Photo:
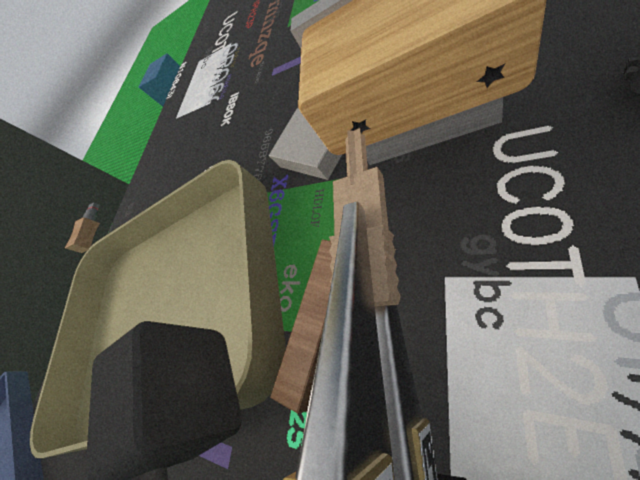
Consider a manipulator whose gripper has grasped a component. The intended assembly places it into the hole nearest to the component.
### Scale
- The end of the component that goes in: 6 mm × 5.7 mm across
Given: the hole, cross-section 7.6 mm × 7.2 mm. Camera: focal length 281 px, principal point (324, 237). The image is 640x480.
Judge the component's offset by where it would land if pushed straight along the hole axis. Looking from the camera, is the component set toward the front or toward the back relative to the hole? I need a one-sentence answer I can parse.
It is set toward the front.
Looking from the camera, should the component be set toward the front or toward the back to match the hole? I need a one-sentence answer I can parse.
It should be set toward the back.
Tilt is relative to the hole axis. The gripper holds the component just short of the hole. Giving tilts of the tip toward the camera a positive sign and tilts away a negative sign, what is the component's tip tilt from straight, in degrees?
+5°
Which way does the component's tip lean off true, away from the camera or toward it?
Toward
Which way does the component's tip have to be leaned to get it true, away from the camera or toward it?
Away
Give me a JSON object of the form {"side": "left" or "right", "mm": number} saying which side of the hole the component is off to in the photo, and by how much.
{"side": "left", "mm": 2}
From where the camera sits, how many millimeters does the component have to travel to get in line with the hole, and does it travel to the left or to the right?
2 mm, to the right
